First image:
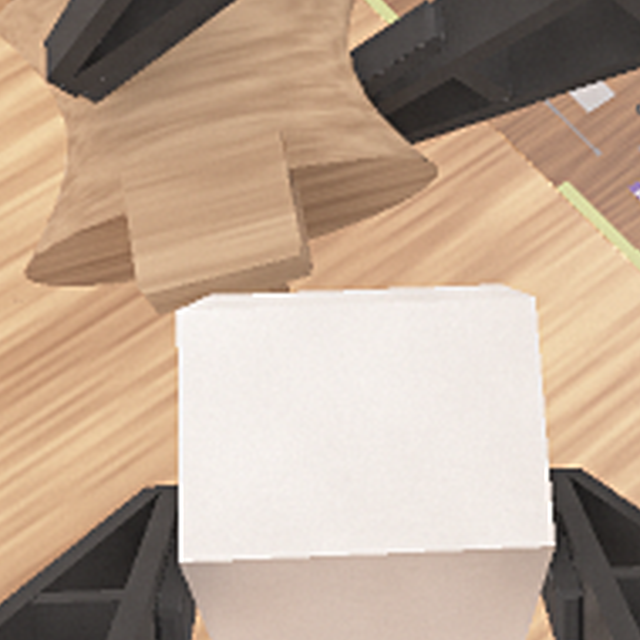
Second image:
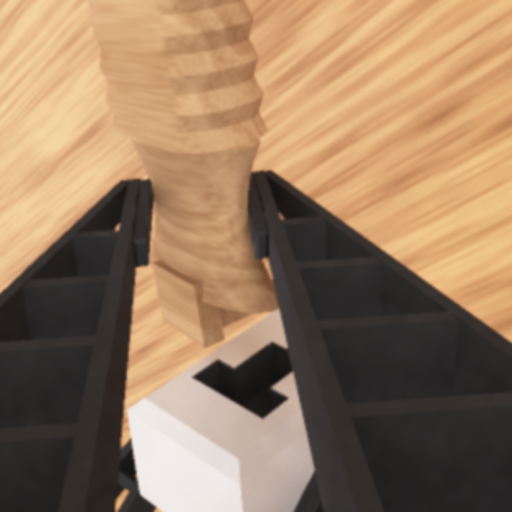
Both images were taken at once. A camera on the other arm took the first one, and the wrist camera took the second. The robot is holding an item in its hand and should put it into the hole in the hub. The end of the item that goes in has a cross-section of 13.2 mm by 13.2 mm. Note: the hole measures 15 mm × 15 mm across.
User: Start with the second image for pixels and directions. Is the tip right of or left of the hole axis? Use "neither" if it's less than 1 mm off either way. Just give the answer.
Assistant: left

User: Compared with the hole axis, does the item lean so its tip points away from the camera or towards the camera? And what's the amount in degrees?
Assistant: towards, 7°

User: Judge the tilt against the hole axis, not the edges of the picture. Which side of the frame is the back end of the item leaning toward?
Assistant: Left

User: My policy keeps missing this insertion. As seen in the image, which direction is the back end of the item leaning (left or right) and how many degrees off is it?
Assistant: Left, 4 degrees

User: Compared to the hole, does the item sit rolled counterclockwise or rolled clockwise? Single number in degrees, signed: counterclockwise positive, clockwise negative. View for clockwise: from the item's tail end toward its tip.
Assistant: -11

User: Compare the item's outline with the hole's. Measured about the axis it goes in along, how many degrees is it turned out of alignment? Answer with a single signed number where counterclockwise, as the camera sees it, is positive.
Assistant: -11 degrees

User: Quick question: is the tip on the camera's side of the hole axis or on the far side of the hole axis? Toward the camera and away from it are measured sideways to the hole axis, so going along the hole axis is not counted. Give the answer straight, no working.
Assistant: far side

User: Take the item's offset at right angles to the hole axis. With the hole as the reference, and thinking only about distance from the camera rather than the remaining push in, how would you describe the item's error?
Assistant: Further from the camera than the target

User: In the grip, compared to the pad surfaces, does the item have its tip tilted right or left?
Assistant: right

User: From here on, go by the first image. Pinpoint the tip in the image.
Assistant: (244, 310)

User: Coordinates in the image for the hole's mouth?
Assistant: (354, 381)

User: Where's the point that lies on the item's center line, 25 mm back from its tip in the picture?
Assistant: (200, 52)

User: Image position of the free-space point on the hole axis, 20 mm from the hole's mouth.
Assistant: (345, 160)

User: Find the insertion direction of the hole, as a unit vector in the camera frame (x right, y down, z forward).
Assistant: [0.05, 0.95, -0.31]

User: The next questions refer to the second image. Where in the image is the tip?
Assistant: (217, 320)

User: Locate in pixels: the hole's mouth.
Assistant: (258, 372)

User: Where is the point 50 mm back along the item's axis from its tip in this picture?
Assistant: (166, 15)

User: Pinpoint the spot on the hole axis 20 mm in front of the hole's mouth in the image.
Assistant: (252, 266)

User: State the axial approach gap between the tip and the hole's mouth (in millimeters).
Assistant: 7 mm

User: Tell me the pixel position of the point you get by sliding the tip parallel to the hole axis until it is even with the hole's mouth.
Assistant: (219, 353)

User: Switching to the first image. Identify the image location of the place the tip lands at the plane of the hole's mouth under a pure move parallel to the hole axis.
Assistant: (245, 384)
